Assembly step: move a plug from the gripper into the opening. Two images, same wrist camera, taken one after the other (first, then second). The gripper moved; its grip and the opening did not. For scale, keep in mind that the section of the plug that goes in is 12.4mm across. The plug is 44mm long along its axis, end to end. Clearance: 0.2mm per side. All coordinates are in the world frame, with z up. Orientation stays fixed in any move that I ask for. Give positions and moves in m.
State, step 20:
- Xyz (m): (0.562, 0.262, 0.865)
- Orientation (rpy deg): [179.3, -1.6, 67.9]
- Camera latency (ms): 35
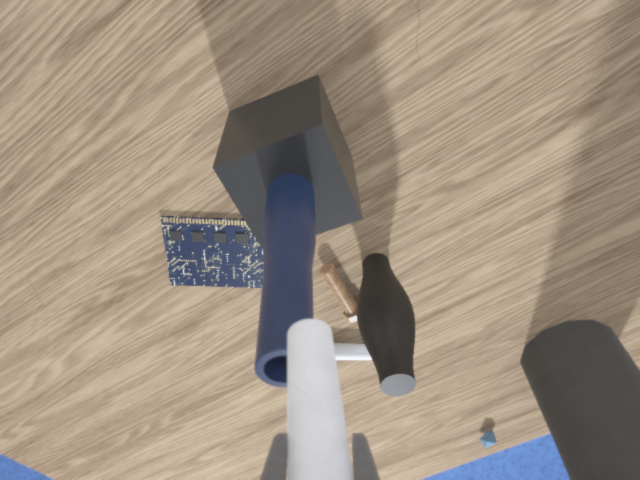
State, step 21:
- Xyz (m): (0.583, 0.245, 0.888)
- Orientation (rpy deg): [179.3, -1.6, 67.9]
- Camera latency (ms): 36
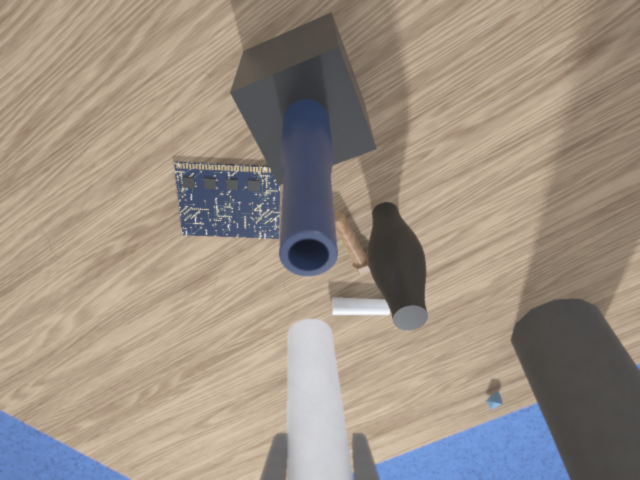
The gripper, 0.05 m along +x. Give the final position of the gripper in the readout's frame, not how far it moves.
(0.633, 0.245, 0.888)
